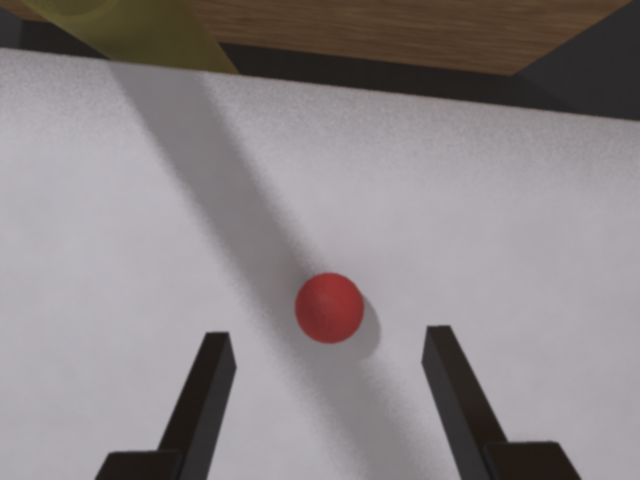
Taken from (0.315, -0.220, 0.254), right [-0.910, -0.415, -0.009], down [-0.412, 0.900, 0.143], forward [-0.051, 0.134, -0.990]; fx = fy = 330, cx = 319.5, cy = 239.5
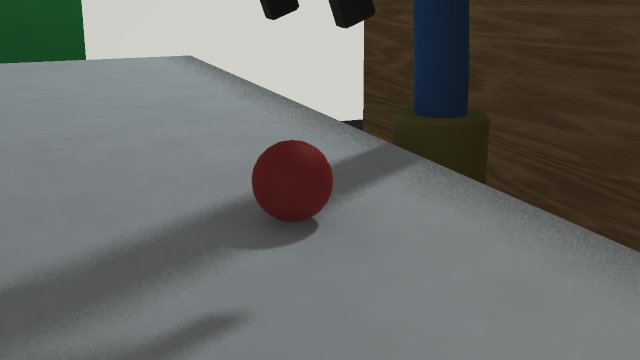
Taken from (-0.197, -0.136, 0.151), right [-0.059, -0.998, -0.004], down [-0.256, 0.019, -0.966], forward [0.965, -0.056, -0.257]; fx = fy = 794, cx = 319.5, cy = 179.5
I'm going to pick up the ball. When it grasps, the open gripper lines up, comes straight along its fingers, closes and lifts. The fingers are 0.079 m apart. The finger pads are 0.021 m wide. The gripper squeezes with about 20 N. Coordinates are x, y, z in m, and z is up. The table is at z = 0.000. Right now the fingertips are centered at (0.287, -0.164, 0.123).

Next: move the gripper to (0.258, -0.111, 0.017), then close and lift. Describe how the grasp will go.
The fingers miss it, and close on air.
